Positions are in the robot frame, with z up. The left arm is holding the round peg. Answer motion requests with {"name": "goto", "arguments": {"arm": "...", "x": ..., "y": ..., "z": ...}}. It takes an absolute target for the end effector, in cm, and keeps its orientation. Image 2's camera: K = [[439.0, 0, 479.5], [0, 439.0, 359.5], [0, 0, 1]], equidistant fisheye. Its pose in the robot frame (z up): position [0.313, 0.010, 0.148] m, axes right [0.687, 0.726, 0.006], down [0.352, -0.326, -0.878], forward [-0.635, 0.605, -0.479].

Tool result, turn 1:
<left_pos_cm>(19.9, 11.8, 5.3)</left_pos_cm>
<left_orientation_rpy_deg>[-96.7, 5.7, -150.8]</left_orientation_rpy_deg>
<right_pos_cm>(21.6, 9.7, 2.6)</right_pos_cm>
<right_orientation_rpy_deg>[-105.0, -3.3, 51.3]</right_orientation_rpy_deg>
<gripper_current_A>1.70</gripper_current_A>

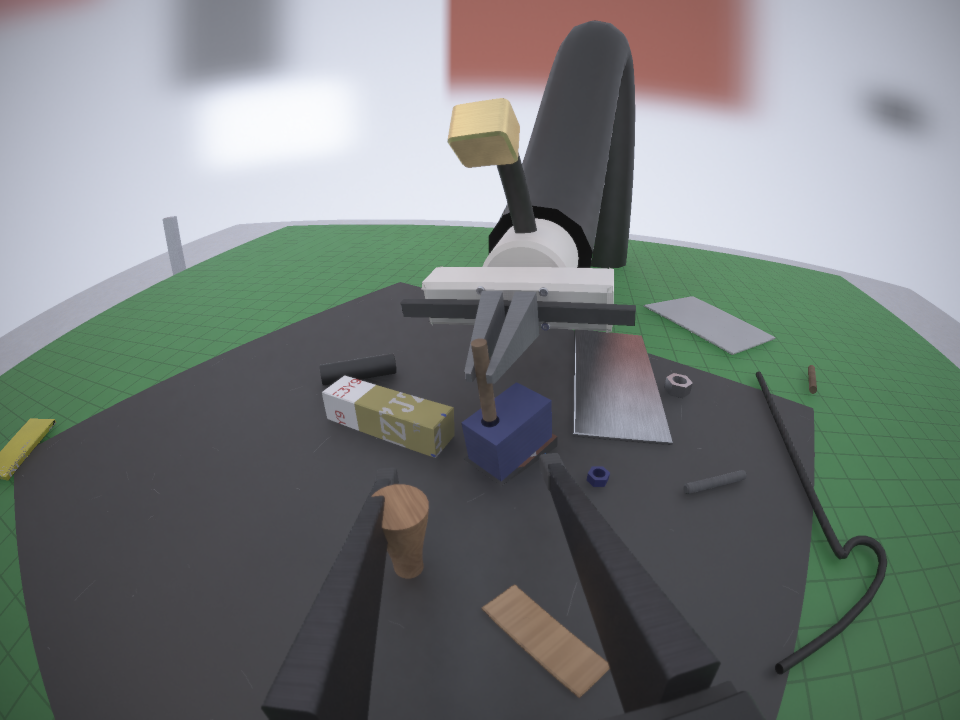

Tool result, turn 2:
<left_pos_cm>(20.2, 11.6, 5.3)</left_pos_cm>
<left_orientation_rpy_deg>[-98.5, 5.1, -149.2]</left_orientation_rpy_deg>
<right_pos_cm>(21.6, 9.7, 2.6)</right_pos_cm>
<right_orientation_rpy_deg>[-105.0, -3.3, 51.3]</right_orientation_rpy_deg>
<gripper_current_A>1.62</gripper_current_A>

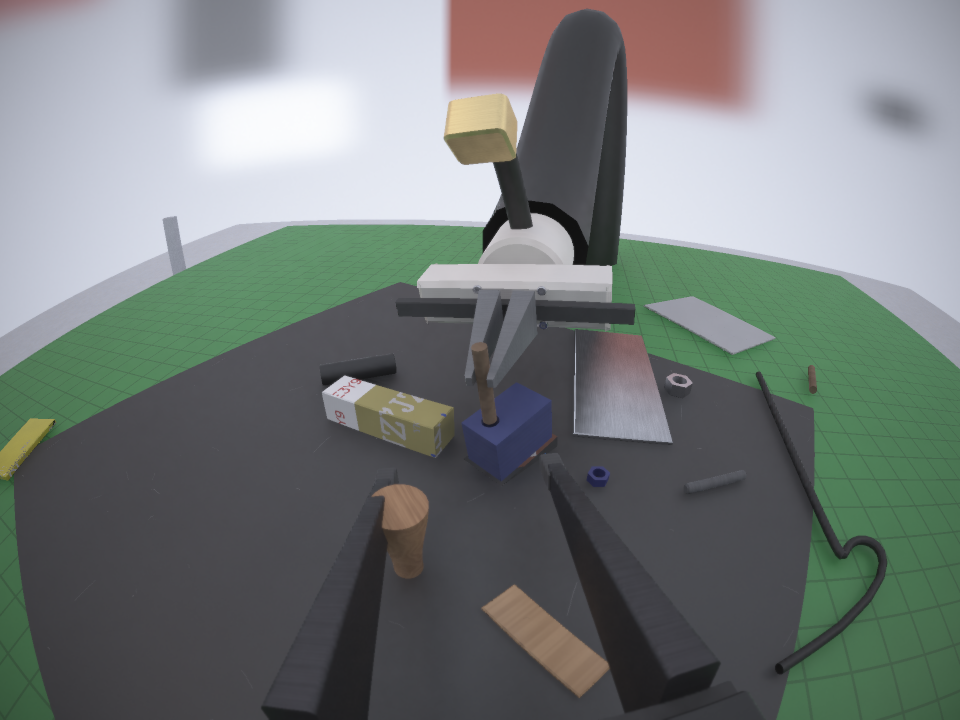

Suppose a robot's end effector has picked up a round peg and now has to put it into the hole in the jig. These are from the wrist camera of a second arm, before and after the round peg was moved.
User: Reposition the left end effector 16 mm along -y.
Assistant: {"name": "goto", "arguments": {"arm": "left", "x": 20.2, "y": 10.0, "z": 5.3}}
